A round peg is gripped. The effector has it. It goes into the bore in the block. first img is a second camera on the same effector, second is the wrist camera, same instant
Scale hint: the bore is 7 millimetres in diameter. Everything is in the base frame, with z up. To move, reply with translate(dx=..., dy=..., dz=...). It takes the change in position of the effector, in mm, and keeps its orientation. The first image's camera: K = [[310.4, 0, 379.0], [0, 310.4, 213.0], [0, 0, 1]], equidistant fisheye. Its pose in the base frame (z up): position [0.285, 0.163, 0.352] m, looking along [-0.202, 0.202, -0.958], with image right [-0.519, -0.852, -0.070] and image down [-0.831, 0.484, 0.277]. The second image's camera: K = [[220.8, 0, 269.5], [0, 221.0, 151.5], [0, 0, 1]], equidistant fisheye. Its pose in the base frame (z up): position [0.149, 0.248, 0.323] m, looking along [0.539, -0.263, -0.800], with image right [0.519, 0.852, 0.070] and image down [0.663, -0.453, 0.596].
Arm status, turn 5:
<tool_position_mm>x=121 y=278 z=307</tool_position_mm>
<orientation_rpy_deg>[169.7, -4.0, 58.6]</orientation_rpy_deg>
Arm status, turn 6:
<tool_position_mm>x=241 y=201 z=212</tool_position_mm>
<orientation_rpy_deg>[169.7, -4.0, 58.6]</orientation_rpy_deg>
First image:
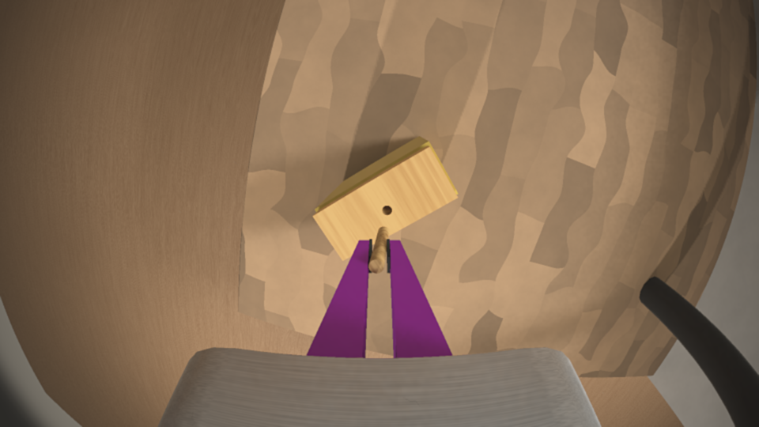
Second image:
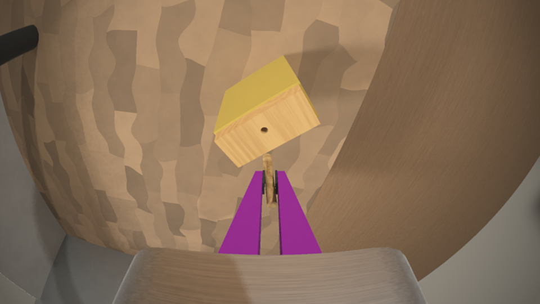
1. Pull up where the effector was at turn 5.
x=121 y=278 z=307

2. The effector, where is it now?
x=241 y=201 z=212

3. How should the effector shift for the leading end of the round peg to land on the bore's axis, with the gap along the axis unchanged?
translate(dx=1, dy=-1, dz=0)

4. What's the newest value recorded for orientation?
[169.7, -4.0, 58.6]

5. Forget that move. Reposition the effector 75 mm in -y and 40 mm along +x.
translate(dx=40, dy=-75, dz=0)
